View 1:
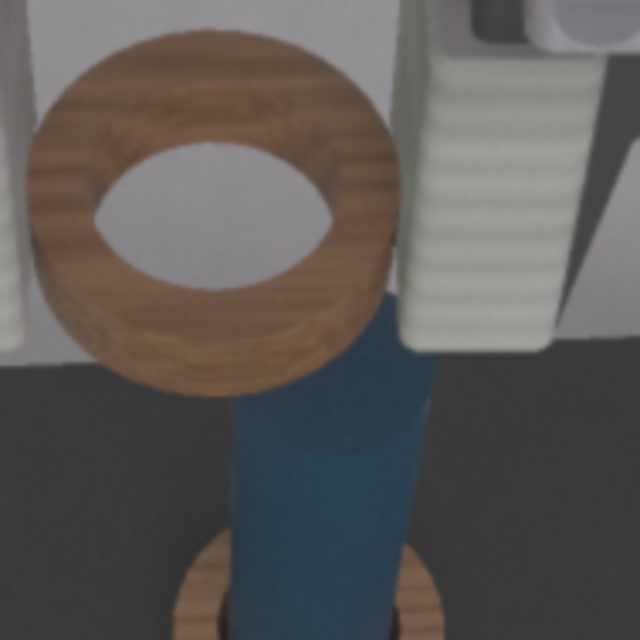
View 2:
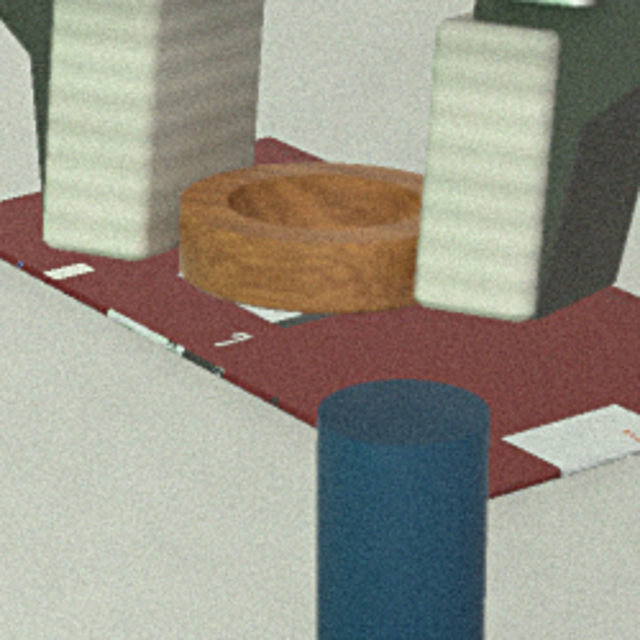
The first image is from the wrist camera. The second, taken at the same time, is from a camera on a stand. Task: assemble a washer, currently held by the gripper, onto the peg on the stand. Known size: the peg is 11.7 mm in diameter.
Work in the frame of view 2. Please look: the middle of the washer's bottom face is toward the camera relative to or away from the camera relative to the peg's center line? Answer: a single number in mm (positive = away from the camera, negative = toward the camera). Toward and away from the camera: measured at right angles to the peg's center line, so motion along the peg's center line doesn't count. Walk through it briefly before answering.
View 2: bottom at [323, 271], peg at [403, 411]
View 1: bottom at [213, 244], peg at [333, 364]
Let g be the gap along the axis, d the offset away from view 2's camera, and s the offset to the right in view 2
s ≈ -5.5 mm
In view 2 it looks 9.6 mm out along the axis: 0.92 g + 0.39 d = 9.6
In view 1 it looks 5.6 mm out along the axis: 0.53 g + 0.73 d + 0.42 s = 5.6
Solving: g = 8.4 mm, d = 4.7 mm
Final answer: 4.7
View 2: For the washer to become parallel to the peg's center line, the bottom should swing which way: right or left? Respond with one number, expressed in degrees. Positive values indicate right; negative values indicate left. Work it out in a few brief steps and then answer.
Bottom at [323, 271]
10 mm back along its center line: [327, 128]
If it were straight, that would be at [323, 130]
The difference has a component of 4.0 px right
At about 14.99 px/mm, that's 4.0 / 14.99 = 0.3 mm
Its rear end leans asin(0.3 / 10) = 2° that way, so its bottom points left
Final answer: 2
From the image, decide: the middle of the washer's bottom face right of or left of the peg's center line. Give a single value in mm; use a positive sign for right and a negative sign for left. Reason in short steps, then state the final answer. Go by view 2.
Bottom at [323, 271], peg at [403, 411]
Gap along the axis ≈ 8.4 mm
Pushed straight on, it lands at [322, 385]
Its miss has a component of 80.8 px left
Scale that way ≈ 14.67 px/mm
Offset = 80.8 / 14.67 = 5.5 mm
Final answer: -5.5
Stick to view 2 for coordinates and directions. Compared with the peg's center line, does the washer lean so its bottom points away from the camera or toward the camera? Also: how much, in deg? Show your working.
Bottom at [323, 271]
10 mm back along its center line: [327, 128]
If it were straight, that would be at [323, 130]
The difference has a component of 2.8 px away from the camera
At about 4.74 px/mm, that's 2.8 / 4.74 = 0.6 mm
Its rear end leans asin(0.6 / 10) = 3° that way, so its bottom points toward the camera
Final answer: toward, 3 deg
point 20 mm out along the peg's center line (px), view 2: [407, 129]
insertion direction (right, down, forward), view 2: [0.04, 0.90, 0.44]
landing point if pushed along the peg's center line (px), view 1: [213, 333]
